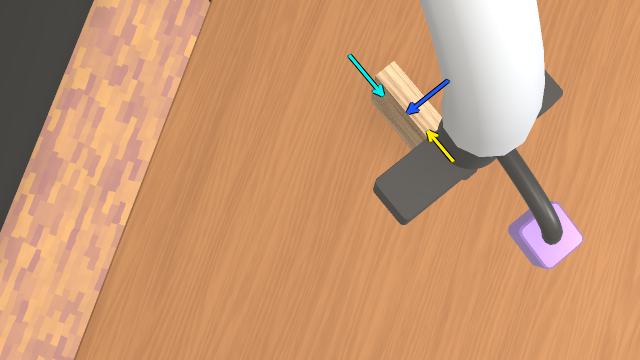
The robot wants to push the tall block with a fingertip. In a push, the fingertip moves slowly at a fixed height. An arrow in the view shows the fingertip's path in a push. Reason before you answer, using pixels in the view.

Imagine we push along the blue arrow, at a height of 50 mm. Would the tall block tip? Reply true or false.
Center of mass: (408, 113)
Path: (447, 81) to (408, 112)
The push is 50 mm up, and the edge of the base is 10 mm past the center of mass.
Tipping takes table friction over about 0.2, and most tables have more.
Answer: true
